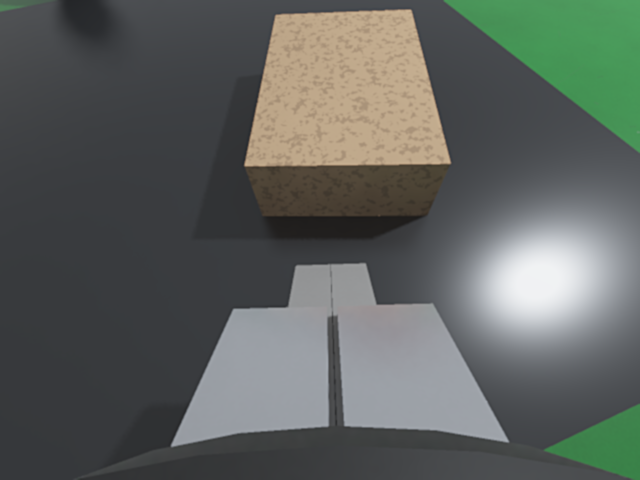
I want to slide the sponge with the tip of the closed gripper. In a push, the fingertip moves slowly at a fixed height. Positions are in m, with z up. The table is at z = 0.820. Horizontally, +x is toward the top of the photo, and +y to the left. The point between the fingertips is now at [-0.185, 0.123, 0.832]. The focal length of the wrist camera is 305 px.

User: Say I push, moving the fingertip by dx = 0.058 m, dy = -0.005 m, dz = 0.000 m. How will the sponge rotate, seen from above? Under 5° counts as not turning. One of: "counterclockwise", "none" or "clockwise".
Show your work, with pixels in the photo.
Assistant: The push goes from [331, 283] to [339, 149].
In the photo, it goes mostly up.
The center of mass is at [343, 104].
The push's line passes through the center of mass.
Pushing up, through the center of mass, slides it with almost no turn.
Answer: none

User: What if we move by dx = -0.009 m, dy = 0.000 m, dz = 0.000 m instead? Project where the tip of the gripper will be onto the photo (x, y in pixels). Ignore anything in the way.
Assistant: [333, 313]

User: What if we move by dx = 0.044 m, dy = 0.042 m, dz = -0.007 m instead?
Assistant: [225, 191]

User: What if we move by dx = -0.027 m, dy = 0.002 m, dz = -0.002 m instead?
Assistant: [326, 380]
